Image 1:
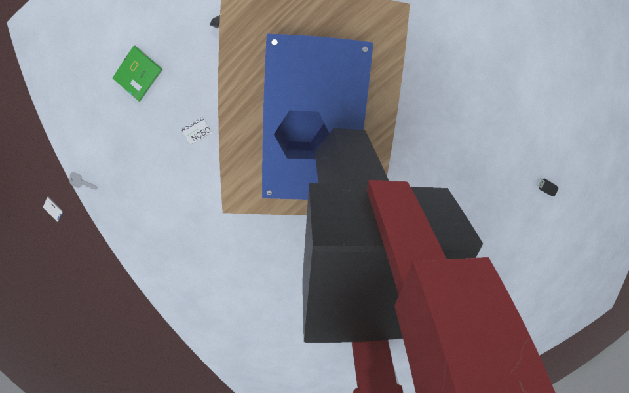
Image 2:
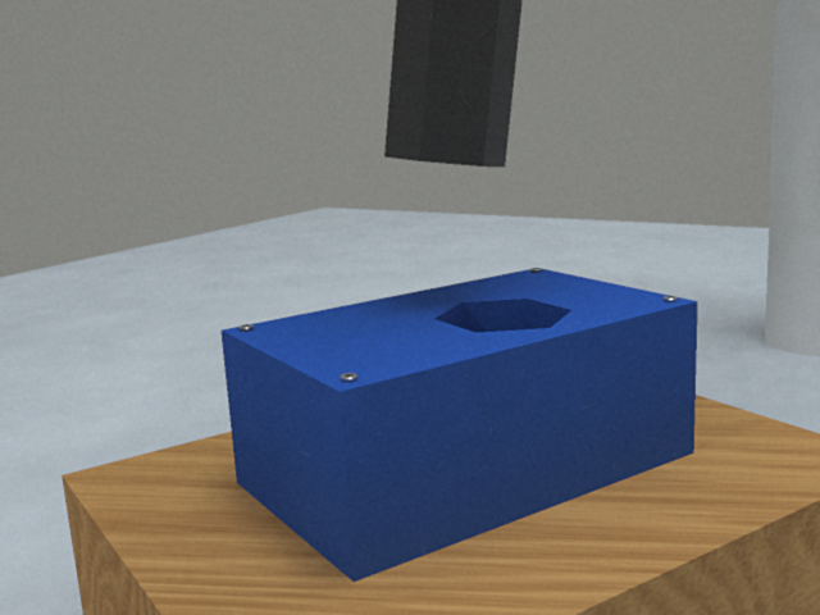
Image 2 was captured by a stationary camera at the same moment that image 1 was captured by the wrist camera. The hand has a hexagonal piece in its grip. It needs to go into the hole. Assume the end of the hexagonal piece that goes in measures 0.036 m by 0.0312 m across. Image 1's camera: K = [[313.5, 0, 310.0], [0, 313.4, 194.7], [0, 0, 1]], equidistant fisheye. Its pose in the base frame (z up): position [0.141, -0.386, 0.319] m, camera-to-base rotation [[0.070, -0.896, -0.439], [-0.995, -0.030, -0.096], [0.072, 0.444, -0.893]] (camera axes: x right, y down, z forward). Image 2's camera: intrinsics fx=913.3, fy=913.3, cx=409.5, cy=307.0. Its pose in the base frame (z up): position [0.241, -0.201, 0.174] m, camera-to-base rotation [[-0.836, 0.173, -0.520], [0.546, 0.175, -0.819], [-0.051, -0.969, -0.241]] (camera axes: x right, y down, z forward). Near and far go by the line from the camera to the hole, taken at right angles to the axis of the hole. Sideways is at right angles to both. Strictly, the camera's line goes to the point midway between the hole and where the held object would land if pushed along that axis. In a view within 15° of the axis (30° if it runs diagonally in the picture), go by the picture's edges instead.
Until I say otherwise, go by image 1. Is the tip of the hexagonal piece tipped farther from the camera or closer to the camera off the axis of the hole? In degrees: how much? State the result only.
Closer, 7 degrees
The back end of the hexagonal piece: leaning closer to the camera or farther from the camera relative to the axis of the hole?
Farther
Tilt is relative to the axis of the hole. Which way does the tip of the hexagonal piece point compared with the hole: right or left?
Right
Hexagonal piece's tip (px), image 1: (346, 153)
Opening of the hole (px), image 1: (302, 135)
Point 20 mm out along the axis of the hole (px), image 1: (304, 143)
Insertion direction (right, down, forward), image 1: [-0.07, -0.44, 0.89]
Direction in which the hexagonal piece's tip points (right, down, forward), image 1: [-0.04, -0.57, 0.82]
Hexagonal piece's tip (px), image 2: (445, 162)
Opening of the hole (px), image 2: (503, 314)
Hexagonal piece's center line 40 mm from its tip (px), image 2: (457, 21)
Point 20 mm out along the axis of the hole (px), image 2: (501, 245)
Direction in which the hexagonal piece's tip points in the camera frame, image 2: [-0.09, 0.98, 0.18]
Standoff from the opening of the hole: 42.6 mm
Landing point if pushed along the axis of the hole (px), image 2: (450, 302)
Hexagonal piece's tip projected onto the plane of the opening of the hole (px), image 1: (335, 134)
